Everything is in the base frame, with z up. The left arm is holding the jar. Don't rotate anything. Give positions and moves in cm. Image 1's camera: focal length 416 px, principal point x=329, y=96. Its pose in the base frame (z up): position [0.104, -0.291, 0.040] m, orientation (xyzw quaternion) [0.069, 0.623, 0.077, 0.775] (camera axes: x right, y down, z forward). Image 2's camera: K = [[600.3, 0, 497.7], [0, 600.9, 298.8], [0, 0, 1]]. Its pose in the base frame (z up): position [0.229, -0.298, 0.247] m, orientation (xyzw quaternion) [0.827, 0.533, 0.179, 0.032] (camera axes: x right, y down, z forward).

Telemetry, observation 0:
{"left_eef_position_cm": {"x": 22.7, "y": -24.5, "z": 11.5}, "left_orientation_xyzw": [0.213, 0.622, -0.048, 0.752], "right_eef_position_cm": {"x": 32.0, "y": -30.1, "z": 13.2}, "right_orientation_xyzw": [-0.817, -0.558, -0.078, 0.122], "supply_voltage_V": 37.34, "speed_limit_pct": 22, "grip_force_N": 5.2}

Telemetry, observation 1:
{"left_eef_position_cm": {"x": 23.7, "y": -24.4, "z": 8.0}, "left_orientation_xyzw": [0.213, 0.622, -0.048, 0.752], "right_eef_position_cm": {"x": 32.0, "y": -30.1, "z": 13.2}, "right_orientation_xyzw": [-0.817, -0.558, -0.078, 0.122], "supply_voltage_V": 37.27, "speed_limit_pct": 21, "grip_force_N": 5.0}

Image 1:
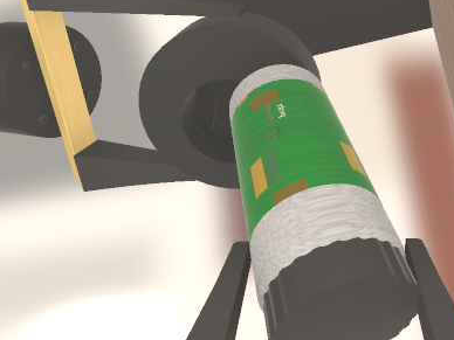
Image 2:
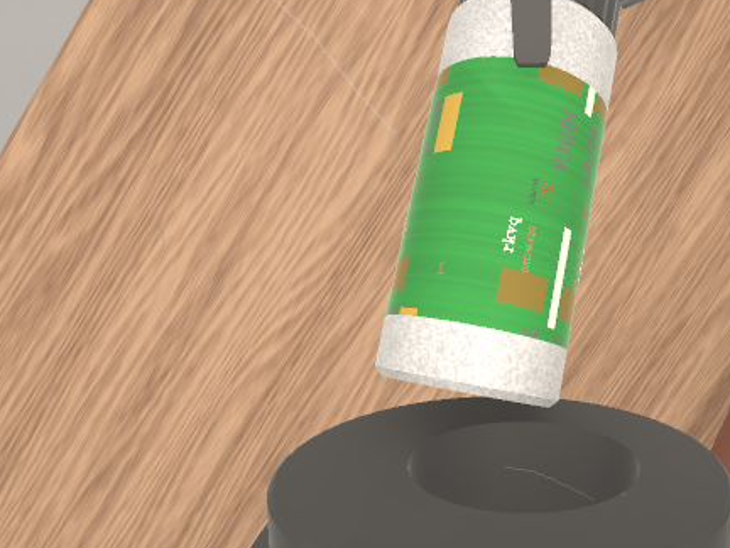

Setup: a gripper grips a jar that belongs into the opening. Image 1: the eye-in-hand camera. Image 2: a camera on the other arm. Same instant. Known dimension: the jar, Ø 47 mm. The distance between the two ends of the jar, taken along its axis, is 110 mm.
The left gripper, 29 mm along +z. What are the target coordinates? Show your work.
Now at {"x": 23.7, "y": -24.4, "z": 8.0}
Move by {"x": 0.0, "y": 0.0, "z": 2.9}
x: 23.7 + 0.0 = 23.7
y: -24.4 + 0.0 = -24.4
z: 8.0 + 2.9 = 10.9
Answer: {"x": 23.7, "y": -24.4, "z": 10.9}
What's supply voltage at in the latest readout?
37.27 V
